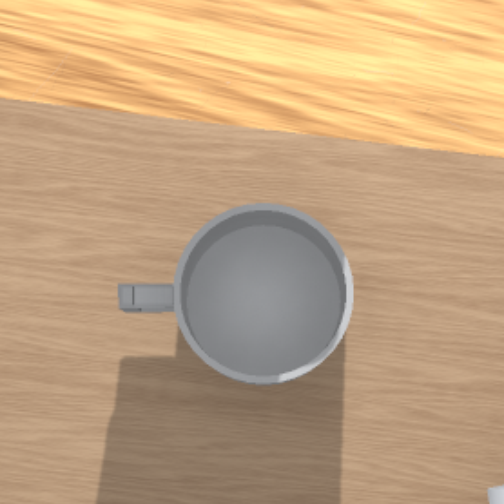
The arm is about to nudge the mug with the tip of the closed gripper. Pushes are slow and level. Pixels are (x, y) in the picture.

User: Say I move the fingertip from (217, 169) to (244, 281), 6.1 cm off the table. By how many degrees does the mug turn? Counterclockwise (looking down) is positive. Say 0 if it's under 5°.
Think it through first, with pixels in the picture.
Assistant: In the picture, it goes mostly down.
The center of mass is at (252, 298). Projected to the push's height, it's at (251, 294).
The push's line passes through the center of mass.
Pushing down, through the center of mass, slides it with almost no turn.
Answer: 0
